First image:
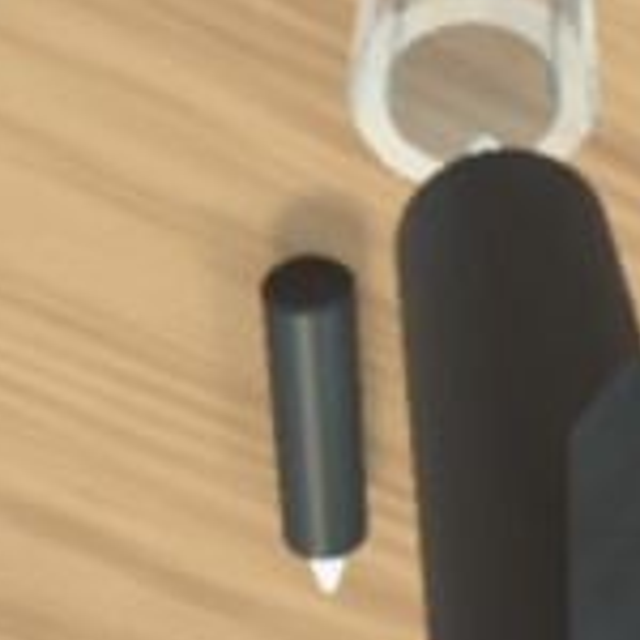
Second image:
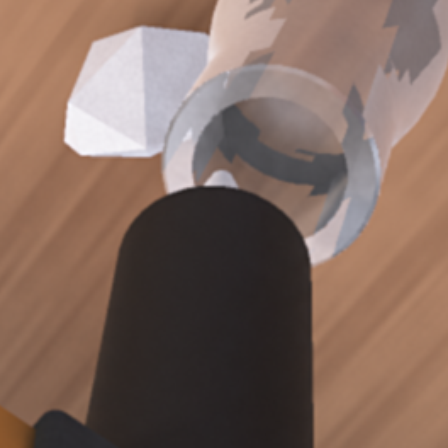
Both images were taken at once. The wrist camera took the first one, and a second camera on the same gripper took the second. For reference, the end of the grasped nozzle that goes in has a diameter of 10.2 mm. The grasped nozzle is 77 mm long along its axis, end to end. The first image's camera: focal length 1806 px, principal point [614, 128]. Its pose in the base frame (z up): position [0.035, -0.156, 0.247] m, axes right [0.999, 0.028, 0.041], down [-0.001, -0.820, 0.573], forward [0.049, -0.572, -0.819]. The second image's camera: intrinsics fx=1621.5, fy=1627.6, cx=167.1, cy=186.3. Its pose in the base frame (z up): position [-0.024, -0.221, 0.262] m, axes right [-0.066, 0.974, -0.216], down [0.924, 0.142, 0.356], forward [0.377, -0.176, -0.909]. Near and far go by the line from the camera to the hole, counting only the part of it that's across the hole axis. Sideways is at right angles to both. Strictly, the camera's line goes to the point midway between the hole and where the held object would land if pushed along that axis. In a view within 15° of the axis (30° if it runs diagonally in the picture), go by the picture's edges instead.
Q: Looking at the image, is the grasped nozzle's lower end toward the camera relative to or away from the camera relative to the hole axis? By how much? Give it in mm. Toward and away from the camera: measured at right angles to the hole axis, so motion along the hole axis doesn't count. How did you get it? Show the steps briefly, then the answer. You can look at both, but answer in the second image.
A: The second image: tip at [222, 180], hole at [269, 172]
The first image: tip at [484, 147], hole at [473, 97]
Let g be the gap along the axis, d the offset away from the second image's camera, and s the offset to the right in the second image
s ≈ -3.6 mm
In the second image it looks 2.5 mm out along the axis: 0.38 g + 0.92 d + 0.03 s = 2.5
In the first image it looks 4.1 mm out along the axis: 0.56 g + 0.24 d - 0.79 s = 4.1
Solving: g = 1.2 mm, d = 2.3 mm
So: Away, 2.3 mm

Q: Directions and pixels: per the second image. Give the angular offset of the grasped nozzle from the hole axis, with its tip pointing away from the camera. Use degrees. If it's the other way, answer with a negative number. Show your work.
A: Tip at [222, 180]
30 mm back along its center line: [205, 364]
If it were straight, that would be at [148, 320]
The difference has a component of 17.0 px away from the camera
At about 11.62 px/mm, that's 17.0 / 11.62 = 1.5 mm
Its rear end leans asin(1.5 / 30) = 3° that way, so its tip points toward the camera
So: -3

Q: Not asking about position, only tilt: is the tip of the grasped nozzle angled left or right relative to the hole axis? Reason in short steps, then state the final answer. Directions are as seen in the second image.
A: Tip at [222, 180]
30 mm back along its center line: [205, 364]
If it were straight, that would be at [148, 320]
The difference has a component of 71.1 px right
At about 13.25 px/mm, that's 71.1 / 13.25 = 5.4 mm
Its rear end leans asin(5.4 / 30) = 10° that way, so its tip points left
So: Left
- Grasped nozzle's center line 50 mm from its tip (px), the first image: [558, 530]
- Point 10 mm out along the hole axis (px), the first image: [470, 169]
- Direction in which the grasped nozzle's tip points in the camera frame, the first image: [-0.15, -0.44, 0.89]
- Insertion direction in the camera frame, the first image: [-0.04, -0.57, 0.82]
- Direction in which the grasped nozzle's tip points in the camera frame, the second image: [0.07, -0.47, 0.88]
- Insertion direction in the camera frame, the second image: [0.22, -0.36, 0.91]
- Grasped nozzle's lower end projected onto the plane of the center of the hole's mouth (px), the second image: [224, 175]
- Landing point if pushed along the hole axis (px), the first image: [484, 138]

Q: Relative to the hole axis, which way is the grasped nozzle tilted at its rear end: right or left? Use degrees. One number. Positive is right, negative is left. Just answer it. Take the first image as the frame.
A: 6

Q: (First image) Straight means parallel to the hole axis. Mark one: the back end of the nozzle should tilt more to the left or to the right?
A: left
